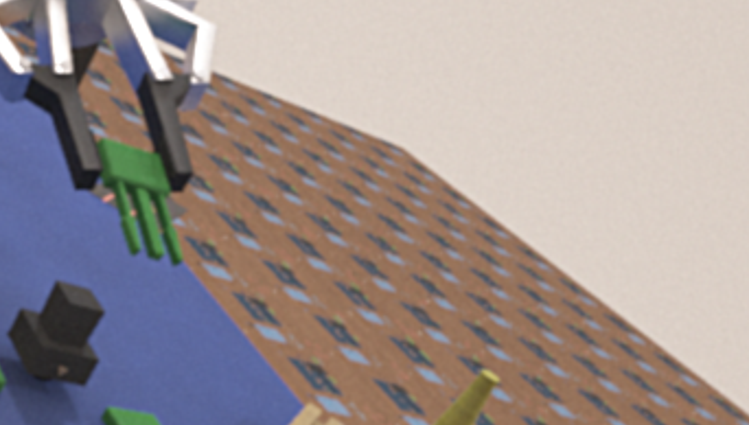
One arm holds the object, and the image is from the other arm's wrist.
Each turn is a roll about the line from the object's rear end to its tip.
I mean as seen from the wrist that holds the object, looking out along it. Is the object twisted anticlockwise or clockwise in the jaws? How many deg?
Anticlockwise, 18 degrees
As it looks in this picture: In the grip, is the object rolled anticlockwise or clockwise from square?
Clockwise
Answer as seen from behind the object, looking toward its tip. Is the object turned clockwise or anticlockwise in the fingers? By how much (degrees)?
Anticlockwise, 18 degrees
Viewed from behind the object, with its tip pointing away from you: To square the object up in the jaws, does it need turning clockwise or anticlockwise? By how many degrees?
Clockwise, 18 degrees
